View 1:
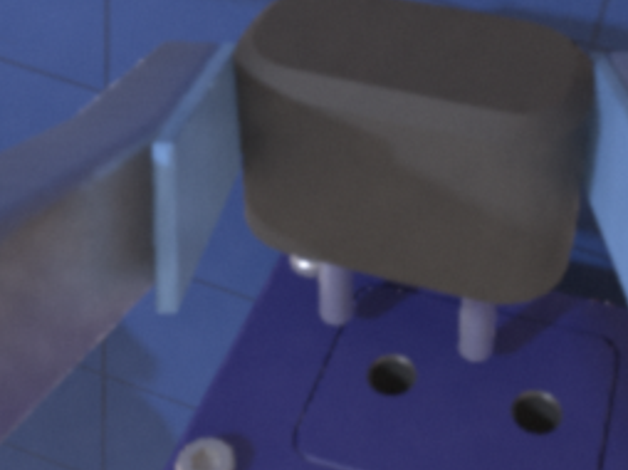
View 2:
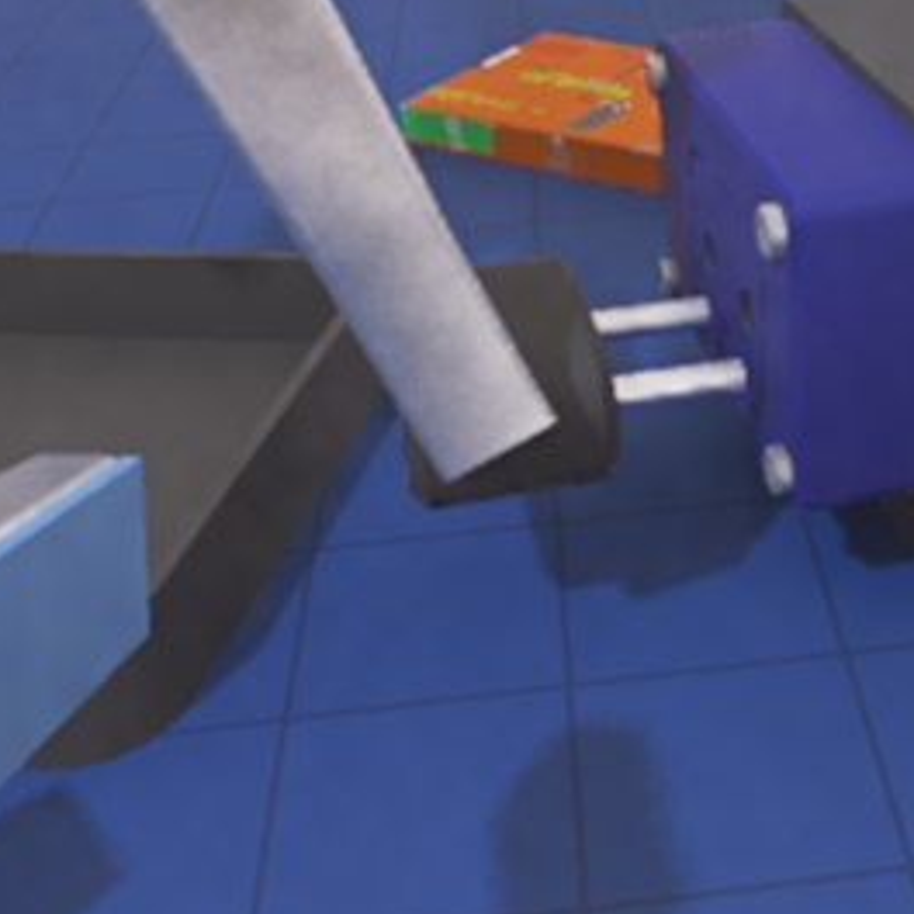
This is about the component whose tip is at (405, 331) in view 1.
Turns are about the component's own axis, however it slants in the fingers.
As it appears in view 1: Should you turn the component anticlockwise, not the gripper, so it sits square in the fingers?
yes
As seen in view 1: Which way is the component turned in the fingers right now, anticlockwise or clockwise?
clockwise
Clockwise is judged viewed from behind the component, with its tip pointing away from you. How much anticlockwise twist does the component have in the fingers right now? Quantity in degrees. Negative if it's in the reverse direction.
-16
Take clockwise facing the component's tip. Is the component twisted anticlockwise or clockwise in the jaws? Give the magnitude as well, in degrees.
16° anticlockwise
